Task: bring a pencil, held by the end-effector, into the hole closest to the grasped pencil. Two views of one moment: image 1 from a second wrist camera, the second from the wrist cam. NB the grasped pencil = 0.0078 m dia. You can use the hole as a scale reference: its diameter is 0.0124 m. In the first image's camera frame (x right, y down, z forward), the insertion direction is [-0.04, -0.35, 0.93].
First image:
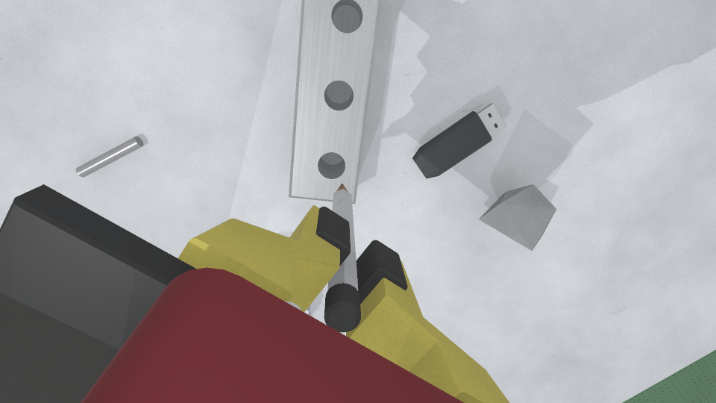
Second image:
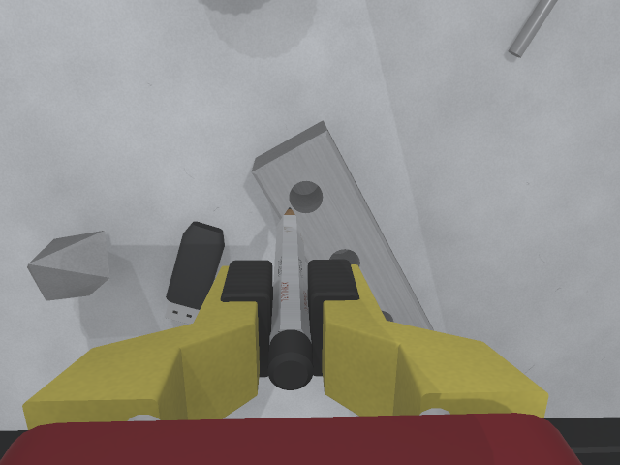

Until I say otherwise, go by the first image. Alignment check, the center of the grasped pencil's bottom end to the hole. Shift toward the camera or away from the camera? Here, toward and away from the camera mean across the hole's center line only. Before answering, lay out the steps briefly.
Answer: The first image: leading end at (342, 184), hole at (331, 165)
The second image: leading end at (289, 208), hole at (306, 197)
Let g be the gap along the axis, d the offset away from the first image's camera, and s the offset to the right in the first image
s ≈ 4.8 mm
In the first image it looks 7.3 mm out along the axis: 0.27 g + 0.96 d - 0.05 s = 7.3
In the second image it looks 3.2 mm out along the axis: 0.29 g - 0.86 d + 0.43 s = 3.2
Solving: g = 14.8 mm, d = 3.7 mm
Final answer: Toward
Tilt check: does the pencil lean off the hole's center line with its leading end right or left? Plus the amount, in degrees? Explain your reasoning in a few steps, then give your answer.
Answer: Leading end at (342, 184)
50 mm back along its center line: (342, 236)
If it were straight, that would be at (342, 236)
The difference has a component of 0.0 px right
At about 3.31 px/mm, that's 0.0 / 3.31 = 0.0 mm
Its tail end leans asin(0.0 / 50) = 0° that way
Final answer: 0°
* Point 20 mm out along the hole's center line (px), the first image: (330, 179)
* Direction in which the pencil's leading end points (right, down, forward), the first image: [-0.04, -0.35, 0.93]
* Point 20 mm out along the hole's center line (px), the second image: (308, 214)
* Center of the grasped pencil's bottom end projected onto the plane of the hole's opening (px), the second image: (289, 196)
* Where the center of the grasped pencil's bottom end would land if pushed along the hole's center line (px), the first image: (341, 174)
